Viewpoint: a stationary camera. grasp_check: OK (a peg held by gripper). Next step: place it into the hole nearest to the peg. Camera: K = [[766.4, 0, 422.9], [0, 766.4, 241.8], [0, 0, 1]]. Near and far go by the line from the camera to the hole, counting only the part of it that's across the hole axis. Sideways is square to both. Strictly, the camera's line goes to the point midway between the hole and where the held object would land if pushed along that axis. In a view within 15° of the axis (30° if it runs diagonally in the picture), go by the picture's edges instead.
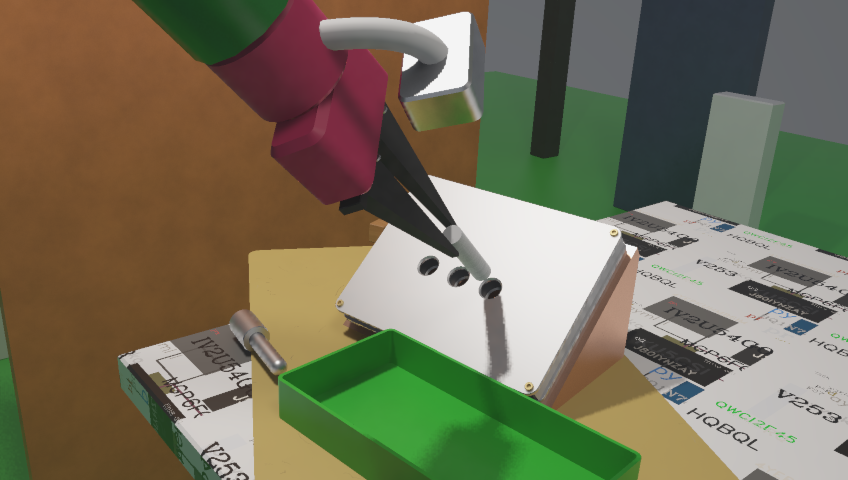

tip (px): [481, 272]
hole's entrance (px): [490, 288]
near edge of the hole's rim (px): [495, 295]
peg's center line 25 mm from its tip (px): [469, 256]
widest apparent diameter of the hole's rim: 22 px
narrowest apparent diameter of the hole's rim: 18 px
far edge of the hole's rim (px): [485, 280]
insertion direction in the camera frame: [0.38, 0.54, 0.75]
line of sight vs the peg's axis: 32°
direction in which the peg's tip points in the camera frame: [0.39, 0.45, 0.80]
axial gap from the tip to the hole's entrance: 18.1 mm
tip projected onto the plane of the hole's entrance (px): [490, 285]
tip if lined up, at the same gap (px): [481, 275]
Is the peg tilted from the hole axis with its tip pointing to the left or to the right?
right
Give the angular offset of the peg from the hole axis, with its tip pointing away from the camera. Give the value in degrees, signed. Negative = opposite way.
5
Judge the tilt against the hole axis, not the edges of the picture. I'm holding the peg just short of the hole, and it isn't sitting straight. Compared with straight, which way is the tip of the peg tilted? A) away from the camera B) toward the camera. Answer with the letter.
A
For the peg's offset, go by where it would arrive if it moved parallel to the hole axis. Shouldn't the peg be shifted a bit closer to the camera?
Yes
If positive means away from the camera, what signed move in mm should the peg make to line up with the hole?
-2.1 mm
